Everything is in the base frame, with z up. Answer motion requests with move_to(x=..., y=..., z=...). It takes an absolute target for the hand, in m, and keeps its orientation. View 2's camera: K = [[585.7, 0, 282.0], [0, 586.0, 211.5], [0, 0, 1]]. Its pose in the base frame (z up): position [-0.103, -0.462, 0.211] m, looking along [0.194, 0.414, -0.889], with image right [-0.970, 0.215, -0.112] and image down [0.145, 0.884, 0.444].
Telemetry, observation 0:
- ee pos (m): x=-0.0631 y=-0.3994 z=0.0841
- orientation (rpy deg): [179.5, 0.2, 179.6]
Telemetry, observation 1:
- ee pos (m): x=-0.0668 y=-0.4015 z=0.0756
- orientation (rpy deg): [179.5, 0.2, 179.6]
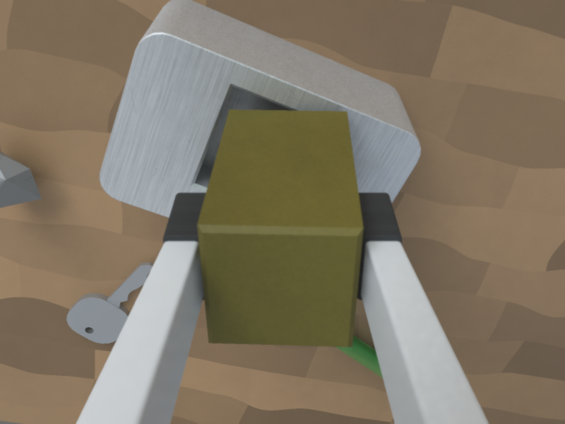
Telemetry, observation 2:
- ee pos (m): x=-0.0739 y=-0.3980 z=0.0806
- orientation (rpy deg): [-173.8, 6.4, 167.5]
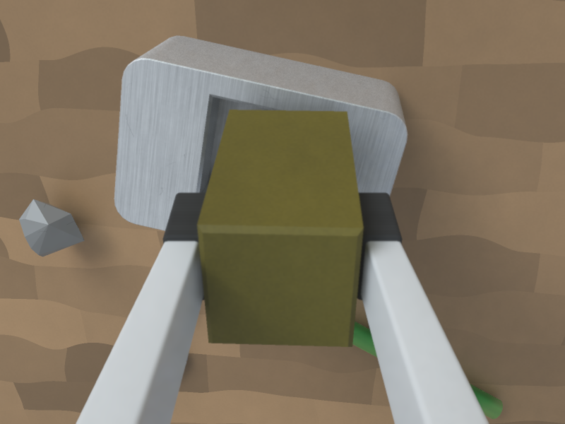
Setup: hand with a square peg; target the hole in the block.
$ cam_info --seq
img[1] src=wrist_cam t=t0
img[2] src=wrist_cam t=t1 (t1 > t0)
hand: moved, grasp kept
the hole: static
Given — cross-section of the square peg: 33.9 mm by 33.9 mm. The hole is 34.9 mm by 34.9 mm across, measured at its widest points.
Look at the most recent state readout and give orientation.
[-173.8, 6.4, 167.5]
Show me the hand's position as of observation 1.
x=-0.0668 y=-0.4015 z=0.0756
